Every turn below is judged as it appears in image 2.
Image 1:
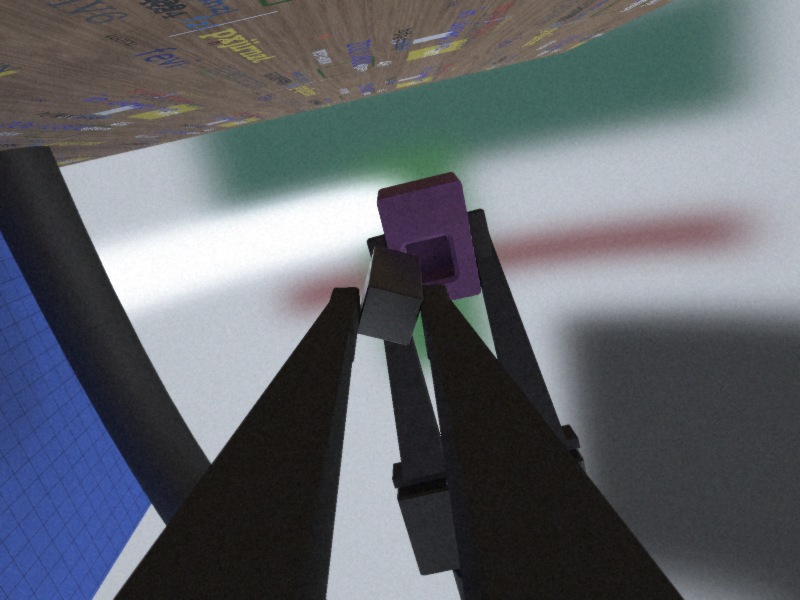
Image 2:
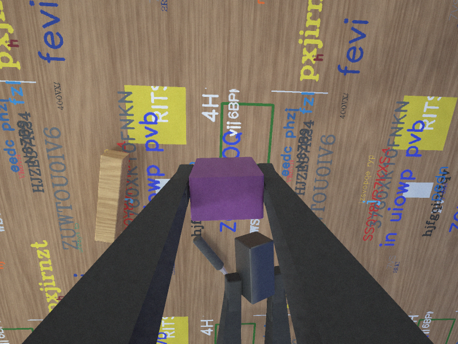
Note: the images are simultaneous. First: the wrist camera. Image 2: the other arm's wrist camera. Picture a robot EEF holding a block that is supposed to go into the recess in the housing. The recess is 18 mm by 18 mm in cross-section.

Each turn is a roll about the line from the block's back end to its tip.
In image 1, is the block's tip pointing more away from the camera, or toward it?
Away
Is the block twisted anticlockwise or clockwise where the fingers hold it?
Anticlockwise
